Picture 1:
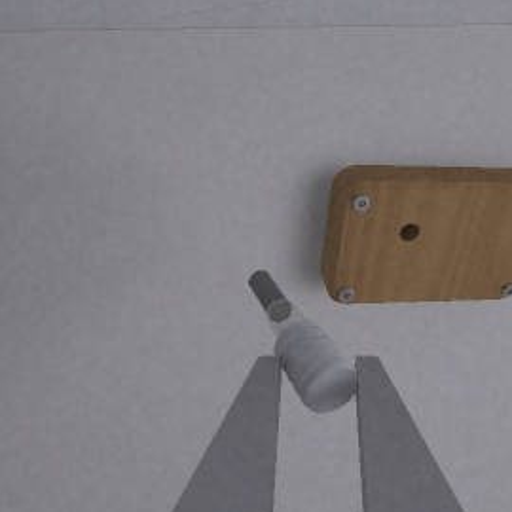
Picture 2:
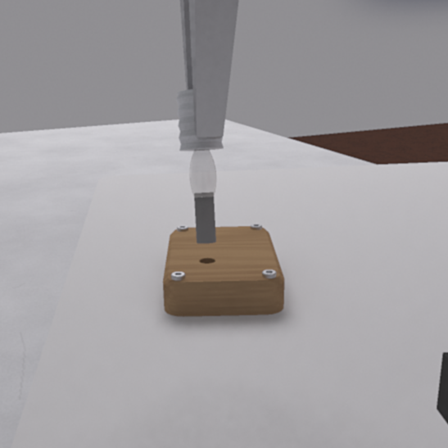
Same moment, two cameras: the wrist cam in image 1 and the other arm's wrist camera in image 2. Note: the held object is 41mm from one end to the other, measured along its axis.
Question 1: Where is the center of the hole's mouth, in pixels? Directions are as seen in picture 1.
[409, 232]

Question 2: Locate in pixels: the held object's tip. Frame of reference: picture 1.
[259, 279]

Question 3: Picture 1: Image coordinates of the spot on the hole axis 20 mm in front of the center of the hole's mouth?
[433, 271]

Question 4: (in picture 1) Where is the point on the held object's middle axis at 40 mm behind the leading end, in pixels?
[329, 386]

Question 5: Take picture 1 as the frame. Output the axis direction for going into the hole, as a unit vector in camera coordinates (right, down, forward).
[-0.19, -0.54, 0.82]

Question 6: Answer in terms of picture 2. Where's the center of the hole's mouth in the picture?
[207, 260]

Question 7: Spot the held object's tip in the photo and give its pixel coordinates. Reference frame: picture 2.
[206, 242]

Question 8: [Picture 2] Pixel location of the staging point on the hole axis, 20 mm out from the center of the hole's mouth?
[206, 207]

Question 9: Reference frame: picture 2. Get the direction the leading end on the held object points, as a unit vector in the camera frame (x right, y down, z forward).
[0.05, 0.99, 0.15]

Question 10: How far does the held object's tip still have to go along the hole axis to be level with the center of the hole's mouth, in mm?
23 mm

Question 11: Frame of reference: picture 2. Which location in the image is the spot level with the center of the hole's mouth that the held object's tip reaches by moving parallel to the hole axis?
[208, 315]

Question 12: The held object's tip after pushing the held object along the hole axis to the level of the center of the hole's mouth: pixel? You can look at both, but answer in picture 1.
[249, 232]

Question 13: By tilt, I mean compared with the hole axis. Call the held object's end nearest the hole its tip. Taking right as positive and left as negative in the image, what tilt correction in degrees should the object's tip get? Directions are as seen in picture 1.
13°

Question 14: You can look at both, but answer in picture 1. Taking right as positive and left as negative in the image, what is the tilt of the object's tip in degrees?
-13°

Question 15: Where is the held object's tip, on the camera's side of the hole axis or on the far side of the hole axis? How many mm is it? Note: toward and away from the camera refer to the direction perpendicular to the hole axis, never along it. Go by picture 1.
camera's side, 21 mm

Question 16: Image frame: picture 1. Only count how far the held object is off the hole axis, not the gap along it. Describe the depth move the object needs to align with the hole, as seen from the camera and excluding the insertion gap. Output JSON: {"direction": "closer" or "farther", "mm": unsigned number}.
{"direction": "farther", "mm": 21}

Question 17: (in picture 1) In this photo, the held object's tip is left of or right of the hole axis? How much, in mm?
left, 41 mm

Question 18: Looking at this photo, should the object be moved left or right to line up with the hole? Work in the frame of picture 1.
It should be moved right.

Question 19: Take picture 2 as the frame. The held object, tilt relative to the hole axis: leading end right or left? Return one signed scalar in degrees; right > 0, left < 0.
2
